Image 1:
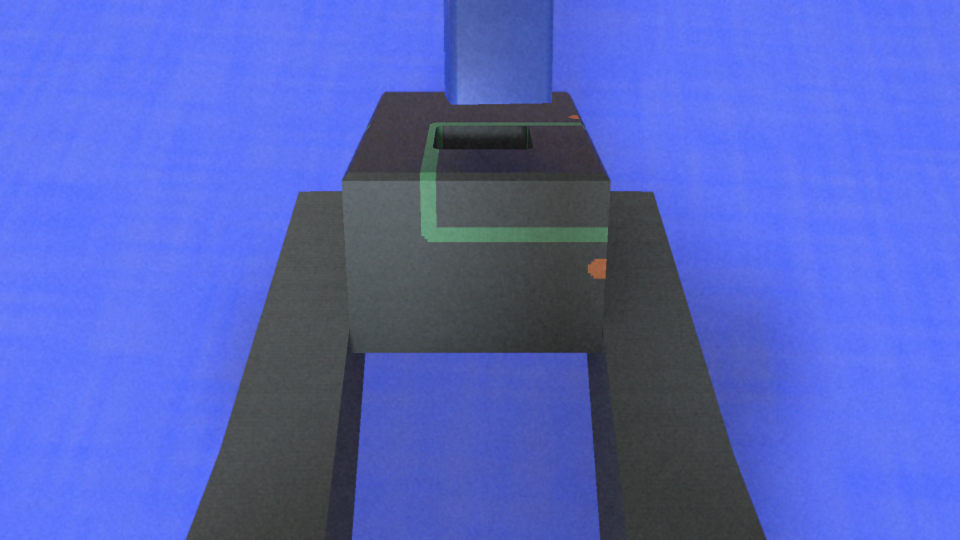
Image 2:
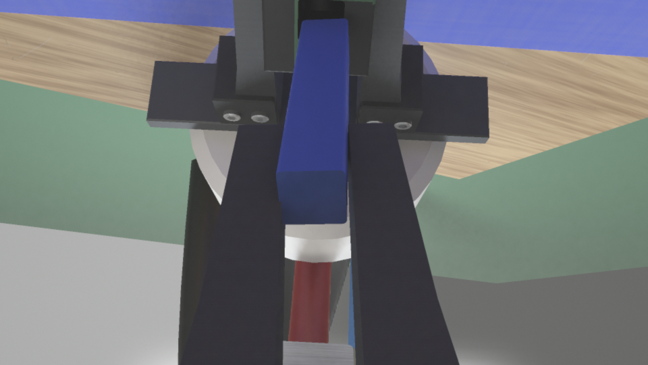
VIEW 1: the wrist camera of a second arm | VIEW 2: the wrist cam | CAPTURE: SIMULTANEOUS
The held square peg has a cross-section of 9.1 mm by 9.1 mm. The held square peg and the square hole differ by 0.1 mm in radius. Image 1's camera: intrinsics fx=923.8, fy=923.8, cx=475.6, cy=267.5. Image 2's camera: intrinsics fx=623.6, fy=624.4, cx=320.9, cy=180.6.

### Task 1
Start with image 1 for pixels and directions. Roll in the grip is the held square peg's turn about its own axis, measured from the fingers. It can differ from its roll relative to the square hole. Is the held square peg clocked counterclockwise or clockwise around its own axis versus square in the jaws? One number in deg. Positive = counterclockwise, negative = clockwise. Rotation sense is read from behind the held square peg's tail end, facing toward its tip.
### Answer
+3
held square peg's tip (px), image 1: (496, 98)

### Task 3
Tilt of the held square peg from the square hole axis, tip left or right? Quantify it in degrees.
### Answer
0 degrees

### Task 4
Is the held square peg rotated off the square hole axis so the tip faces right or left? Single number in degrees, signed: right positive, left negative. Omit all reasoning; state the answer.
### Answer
0
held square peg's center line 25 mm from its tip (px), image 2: (320, 102)
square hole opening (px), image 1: (482, 136)
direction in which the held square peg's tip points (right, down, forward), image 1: [0.01, 0.96, 0.28]
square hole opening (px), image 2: (320, 21)
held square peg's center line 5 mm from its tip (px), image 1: (496, 43)

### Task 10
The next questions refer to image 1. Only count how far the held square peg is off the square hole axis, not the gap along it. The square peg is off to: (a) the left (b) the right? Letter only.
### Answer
b
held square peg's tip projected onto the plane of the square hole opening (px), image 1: (496, 142)
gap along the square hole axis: 4 mm
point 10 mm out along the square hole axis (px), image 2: (318, 46)
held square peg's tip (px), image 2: (325, 41)

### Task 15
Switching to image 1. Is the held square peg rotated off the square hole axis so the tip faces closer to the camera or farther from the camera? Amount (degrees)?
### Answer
6 degrees closer
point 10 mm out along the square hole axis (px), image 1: (483, 31)

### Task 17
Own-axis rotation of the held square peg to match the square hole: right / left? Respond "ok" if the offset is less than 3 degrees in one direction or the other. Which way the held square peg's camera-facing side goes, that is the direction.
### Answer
left

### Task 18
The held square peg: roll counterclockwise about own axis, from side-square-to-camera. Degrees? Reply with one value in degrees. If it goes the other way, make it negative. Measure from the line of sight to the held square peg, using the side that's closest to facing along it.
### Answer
+7
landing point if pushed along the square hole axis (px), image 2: (326, 30)

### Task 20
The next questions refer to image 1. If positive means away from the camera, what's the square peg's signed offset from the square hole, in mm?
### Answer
-2 mm

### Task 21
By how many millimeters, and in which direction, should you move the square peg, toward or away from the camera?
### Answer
2 mm away from the camera
